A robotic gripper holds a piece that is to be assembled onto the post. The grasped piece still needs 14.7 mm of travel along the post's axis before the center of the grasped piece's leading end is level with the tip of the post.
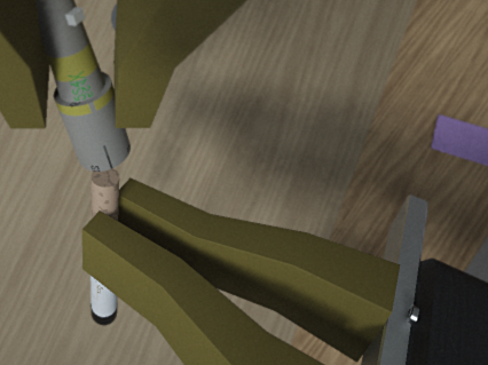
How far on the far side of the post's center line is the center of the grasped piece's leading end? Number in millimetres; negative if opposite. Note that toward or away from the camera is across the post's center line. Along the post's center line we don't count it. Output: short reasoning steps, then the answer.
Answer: Leading end at (104, 152), post at (105, 176)
Gap along the axis ≈ 14.7 mm
Pushed straight on, it lands at (104, 188)
Its miss has a component of 11.3 px nearer to the camera
Scale that way ≈ 2.36 px/mm
Offset = 11.3 / 2.36 = 4.8 mm
So: -4.8
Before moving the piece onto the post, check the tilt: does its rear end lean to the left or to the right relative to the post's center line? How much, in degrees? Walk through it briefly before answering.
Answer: Leading end at (104, 152)
30 mm back along its center line: (74, 66)
If it were straight, that would be at (105, 62)
The difference has a component of 30.3 px to the left
At about 3.99 px/mm, that's 30.3 / 3.99 = 7.6 mm
Its rear end leans asin(7.6 / 30) = 15° that way, so its leading end points to the right
So: 15 degrees left
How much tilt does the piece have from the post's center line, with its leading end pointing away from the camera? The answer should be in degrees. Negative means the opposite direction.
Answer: 1
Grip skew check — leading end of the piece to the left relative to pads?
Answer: no
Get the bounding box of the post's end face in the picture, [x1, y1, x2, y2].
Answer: [91, 166, 119, 187]
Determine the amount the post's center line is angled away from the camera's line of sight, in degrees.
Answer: 45
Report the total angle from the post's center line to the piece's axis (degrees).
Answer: 15
